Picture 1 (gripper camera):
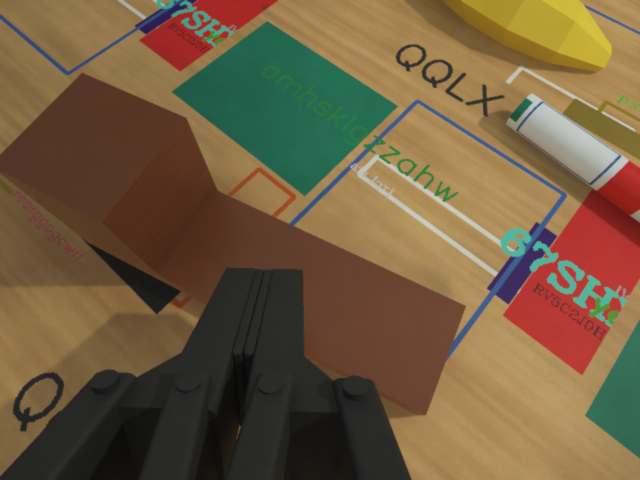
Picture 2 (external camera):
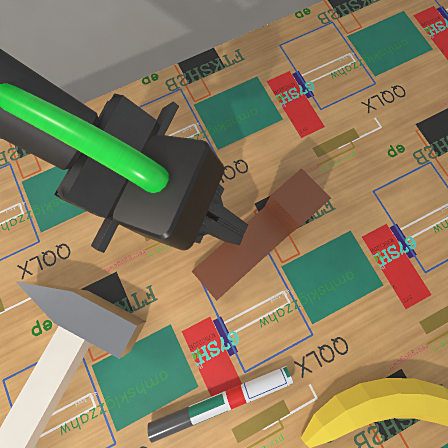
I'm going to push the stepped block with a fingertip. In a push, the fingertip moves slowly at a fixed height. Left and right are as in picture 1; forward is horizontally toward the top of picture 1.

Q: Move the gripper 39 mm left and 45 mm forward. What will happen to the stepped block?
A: It slides along with almost no turn.

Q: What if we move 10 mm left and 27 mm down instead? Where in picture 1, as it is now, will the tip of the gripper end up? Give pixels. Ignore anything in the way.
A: (244, 322)
